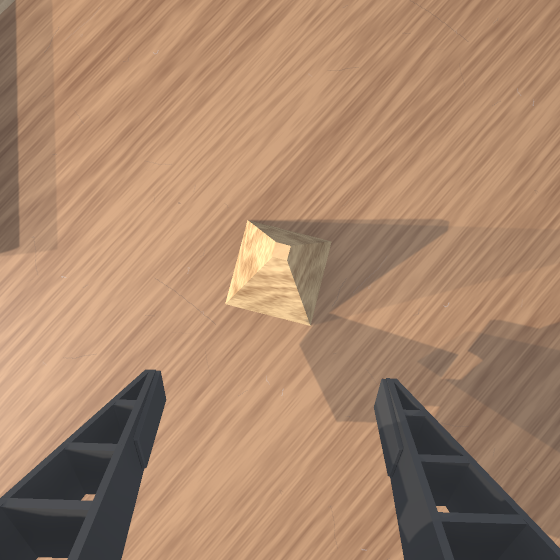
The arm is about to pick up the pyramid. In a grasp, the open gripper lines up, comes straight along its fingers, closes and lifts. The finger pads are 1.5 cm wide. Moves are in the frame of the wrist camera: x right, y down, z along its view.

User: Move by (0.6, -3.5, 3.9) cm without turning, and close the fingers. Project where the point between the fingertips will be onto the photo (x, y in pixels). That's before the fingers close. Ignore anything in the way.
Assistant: (287, 284)

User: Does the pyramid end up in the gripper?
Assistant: Yes.
